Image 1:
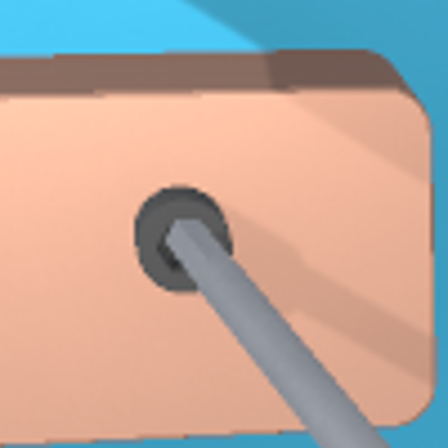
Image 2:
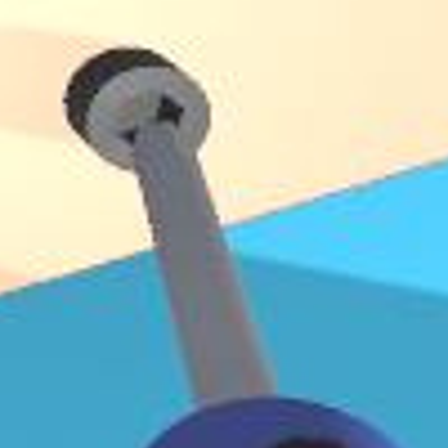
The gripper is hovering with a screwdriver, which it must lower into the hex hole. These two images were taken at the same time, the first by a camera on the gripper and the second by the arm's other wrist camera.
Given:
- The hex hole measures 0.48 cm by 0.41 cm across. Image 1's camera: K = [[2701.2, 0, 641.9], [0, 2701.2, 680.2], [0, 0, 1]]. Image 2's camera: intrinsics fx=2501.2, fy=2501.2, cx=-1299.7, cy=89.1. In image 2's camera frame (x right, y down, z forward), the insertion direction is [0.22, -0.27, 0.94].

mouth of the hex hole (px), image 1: (184, 247)
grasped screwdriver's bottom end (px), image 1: (187, 237)
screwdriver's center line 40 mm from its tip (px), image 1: (331, 417)
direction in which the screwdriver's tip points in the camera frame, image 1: [-0.40, -0.46, 0.80]
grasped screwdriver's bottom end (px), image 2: (160, 145)
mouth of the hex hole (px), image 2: (148, 120)
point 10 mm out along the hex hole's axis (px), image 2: (196, 161)
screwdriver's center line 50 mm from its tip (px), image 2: (230, 375)
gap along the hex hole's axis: 2.0 mm
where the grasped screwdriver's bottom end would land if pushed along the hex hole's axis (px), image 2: (151, 137)
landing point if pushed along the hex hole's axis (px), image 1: (185, 232)

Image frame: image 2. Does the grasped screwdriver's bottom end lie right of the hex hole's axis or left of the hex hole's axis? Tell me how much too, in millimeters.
right, 0.4 mm

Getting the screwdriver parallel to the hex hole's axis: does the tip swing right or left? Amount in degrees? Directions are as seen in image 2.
left, 13°

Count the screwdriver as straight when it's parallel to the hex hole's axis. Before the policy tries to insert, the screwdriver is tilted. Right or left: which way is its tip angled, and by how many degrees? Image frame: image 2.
Right, 13 degrees

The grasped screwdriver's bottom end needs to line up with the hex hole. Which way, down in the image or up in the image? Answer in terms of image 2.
up

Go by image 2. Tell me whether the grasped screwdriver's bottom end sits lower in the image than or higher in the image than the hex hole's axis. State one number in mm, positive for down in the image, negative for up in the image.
1.2

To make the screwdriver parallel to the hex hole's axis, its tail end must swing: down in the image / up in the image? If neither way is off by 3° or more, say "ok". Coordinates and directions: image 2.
ok

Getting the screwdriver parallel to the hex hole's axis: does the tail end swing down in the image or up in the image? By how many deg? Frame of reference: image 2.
down, 1°
